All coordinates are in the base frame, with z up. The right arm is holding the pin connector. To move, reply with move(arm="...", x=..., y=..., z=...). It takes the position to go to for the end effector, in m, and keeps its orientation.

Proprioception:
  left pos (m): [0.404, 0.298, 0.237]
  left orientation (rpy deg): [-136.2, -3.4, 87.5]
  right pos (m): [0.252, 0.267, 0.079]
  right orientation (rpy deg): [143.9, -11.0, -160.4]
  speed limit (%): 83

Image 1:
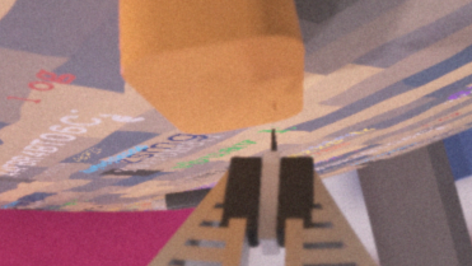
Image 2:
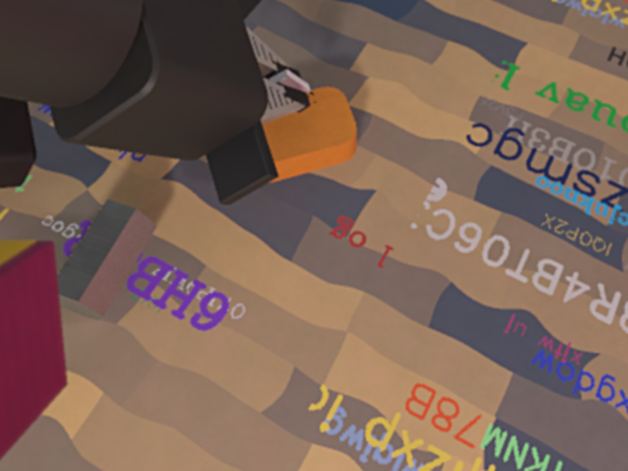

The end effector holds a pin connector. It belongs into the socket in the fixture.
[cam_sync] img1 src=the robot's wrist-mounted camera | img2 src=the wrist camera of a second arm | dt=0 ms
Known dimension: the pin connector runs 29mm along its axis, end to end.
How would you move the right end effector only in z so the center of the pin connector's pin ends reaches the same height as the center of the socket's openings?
move(arm="right", x=0.252, y=0.267, z=0.072)
